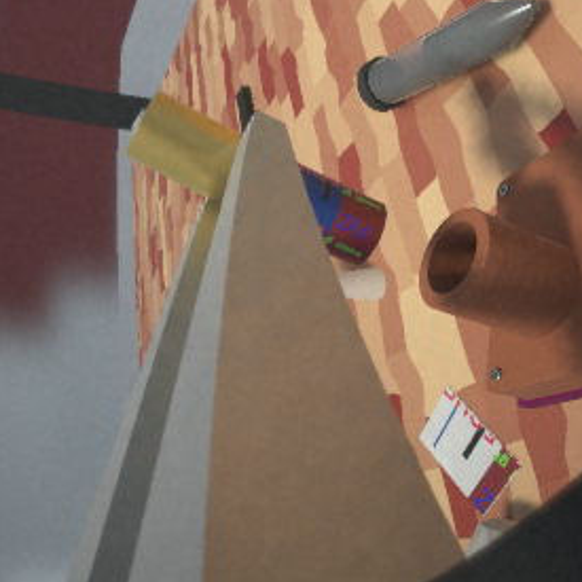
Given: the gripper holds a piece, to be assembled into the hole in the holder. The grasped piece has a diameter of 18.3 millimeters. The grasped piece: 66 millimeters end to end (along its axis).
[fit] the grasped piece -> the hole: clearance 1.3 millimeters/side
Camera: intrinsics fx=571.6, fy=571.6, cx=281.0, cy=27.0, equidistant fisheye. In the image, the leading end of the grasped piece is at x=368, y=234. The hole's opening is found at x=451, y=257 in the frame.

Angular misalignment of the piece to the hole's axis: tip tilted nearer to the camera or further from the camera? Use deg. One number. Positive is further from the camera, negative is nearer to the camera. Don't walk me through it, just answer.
-3
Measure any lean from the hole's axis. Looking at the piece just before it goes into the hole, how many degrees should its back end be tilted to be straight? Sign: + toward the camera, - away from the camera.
+3°
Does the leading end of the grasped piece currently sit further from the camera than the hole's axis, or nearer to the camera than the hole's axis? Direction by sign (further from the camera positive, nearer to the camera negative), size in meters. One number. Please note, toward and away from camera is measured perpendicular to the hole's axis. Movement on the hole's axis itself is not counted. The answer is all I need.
0.0062
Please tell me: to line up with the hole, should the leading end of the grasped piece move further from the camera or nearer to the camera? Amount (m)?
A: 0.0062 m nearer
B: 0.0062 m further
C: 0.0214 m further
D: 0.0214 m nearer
A
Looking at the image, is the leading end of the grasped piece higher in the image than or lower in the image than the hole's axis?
Lower
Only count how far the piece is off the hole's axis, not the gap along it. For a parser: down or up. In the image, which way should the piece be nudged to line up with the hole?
up
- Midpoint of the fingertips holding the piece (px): x=241, y=163
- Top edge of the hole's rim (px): x=465, y=221
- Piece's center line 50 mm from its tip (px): x=195, y=150
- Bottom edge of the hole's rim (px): x=435, y=292
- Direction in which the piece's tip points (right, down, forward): [0.88, 0.47, 0.08]
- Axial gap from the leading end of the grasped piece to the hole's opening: 0.0227 m
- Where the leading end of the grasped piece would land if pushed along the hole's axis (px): x=436, y=261
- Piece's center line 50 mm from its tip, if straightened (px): x=193, y=156
